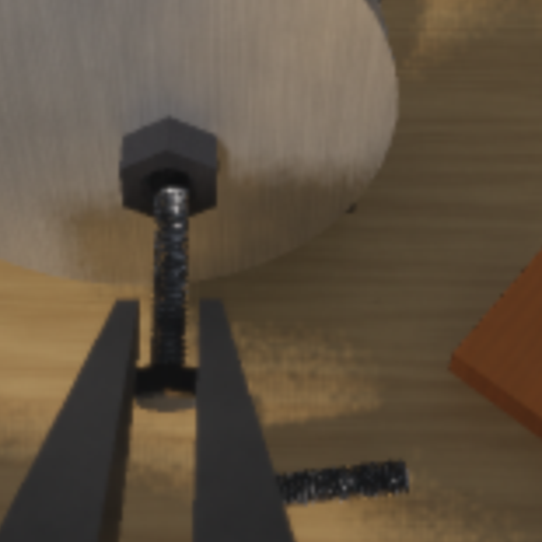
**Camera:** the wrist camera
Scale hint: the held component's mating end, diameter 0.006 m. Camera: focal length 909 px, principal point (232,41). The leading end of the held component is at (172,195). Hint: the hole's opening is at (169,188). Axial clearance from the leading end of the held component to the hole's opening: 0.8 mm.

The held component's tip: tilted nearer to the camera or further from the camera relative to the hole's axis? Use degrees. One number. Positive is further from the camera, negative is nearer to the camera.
-14
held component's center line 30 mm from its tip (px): (167,370)
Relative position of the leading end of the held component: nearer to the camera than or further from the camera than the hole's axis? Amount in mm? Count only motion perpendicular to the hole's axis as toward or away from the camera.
further, 0.7 mm
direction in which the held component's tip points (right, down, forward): [-0.01, -0.80, 0.60]
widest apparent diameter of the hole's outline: 43 px
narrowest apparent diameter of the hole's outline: 29 px
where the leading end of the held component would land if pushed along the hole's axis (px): (172,191)
